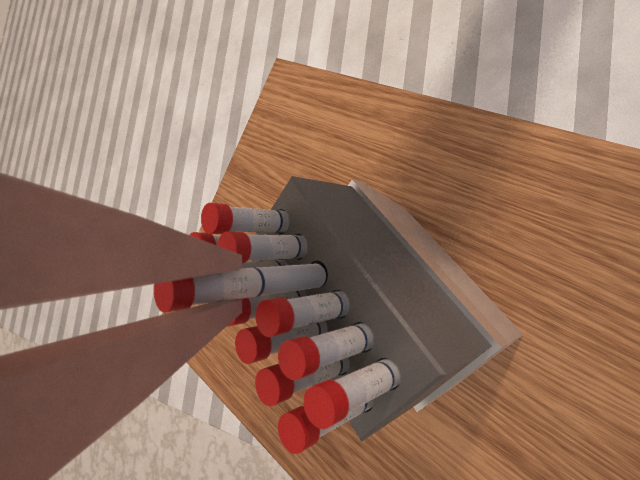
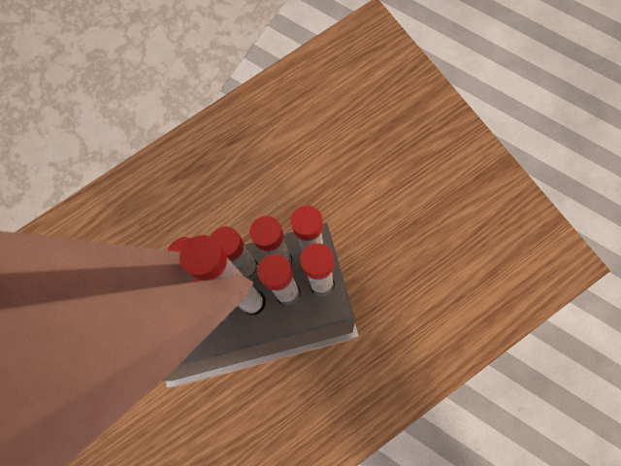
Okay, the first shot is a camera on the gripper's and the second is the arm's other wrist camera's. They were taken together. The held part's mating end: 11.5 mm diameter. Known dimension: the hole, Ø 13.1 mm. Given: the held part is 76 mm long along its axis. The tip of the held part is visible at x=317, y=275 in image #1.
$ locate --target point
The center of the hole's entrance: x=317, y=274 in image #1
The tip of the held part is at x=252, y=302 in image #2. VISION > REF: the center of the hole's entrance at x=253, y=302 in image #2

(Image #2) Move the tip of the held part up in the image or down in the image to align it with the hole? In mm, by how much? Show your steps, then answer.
Tip at x=252, y=302, hole at x=253, y=302
Gap along the axis ≈ 0.2 mm
Pushed straight in, it lands at x=252, y=302
Its miss has a component of 0.0 px up in the image
Scale that way ≈ 1.94 px/mm
Offset = 0.0 / 1.94 = 0.0 mm
Final answer: 0.0 mm

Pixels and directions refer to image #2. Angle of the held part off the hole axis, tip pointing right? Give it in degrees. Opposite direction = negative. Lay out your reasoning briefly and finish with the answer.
Tip at x=252, y=302
50 mm back along its center line: x=223, y=276
If it were straight, that would be at x=223, y=276
The difference has a component of 0.0 px right
At about 2.5 px/mm, that's 0.0 / 2.5 = 0.0 mm
Its rear end leans asin(0.0 / 50) = 0° that way
Final answer: 0

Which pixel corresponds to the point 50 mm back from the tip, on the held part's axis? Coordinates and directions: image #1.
x=230, y=284

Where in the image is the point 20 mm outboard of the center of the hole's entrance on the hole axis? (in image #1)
x=287, y=277

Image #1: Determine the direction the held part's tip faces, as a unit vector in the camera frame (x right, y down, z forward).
[0.66, 0.00, 0.75]

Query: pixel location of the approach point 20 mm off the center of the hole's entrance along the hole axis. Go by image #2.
x=244, y=293

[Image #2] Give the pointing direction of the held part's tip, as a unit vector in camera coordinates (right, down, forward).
[0.08, 0.38, 0.92]

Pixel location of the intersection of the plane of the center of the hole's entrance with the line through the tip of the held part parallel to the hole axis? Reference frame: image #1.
x=317, y=275

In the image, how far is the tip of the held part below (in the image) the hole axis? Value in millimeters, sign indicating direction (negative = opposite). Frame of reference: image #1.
0.7

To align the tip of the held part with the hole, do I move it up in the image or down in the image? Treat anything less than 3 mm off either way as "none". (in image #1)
none
